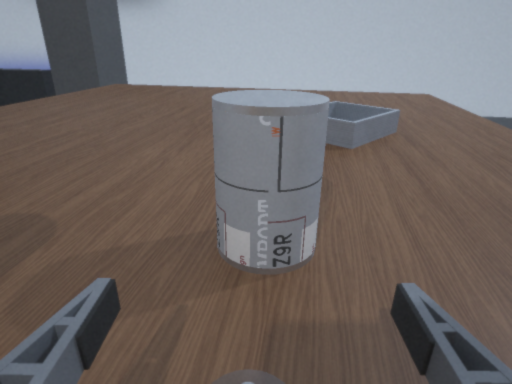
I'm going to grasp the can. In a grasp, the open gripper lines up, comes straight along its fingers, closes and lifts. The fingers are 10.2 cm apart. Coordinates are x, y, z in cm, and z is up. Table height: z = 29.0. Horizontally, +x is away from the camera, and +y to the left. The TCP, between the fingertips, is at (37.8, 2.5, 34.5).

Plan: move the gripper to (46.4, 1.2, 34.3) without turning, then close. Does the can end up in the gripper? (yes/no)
no

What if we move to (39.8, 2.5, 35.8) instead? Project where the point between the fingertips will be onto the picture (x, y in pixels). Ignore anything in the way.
(256, 237)

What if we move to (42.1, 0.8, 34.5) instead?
(290, 236)

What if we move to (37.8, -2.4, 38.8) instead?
(411, 190)

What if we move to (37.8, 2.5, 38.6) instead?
(257, 195)
